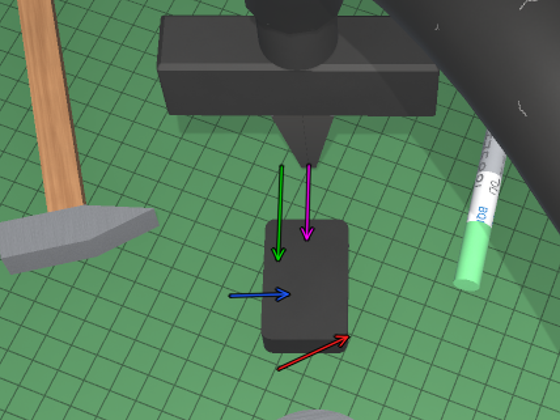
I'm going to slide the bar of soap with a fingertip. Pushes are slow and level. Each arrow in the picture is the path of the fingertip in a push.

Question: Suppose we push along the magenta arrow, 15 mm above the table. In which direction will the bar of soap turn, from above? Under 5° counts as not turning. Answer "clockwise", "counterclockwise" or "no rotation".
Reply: no rotation
